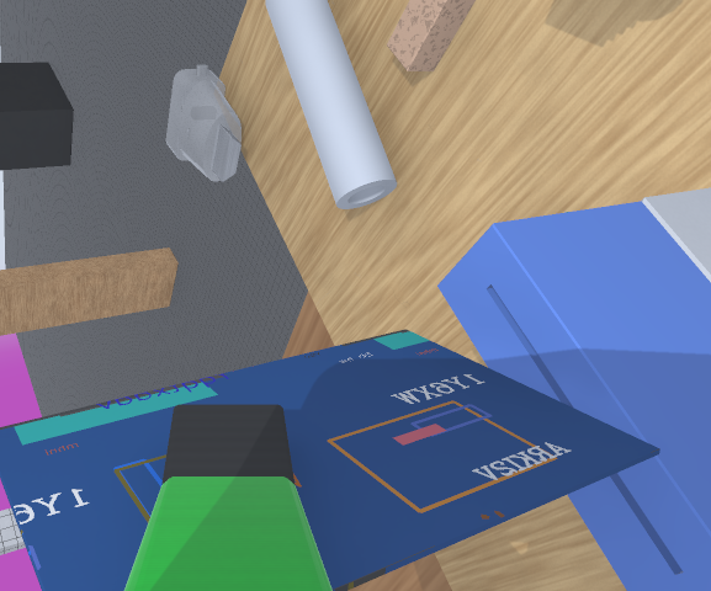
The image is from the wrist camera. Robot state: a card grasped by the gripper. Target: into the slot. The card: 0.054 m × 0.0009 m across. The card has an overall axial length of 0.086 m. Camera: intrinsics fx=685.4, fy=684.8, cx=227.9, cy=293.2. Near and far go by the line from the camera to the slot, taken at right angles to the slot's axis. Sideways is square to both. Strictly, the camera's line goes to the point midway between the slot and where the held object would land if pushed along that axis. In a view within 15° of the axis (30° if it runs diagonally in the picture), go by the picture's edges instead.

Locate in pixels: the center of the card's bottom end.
(510, 379)
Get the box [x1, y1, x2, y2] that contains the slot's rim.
[488, 287, 680, 570]
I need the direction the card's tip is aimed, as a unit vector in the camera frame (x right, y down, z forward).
[0.88, -0.16, 0.44]
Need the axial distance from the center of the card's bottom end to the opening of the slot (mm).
5.3 mm
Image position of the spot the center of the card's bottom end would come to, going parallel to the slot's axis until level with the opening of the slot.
(530, 373)
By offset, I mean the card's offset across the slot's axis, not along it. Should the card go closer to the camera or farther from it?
Closer
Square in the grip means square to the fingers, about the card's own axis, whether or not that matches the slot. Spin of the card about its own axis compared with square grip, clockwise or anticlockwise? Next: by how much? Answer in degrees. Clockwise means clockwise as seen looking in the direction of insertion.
Anticlockwise, 0.9°
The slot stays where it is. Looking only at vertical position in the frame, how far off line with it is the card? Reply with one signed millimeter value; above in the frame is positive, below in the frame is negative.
+8.9 mm
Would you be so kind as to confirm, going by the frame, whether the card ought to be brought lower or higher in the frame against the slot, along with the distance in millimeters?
Lower, 8.9 mm
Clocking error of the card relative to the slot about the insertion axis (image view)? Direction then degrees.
CCW 38.7 deg
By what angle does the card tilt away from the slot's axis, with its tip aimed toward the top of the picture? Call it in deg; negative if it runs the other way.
0.8
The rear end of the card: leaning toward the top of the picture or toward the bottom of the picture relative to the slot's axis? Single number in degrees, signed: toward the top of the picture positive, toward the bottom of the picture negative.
-0.8
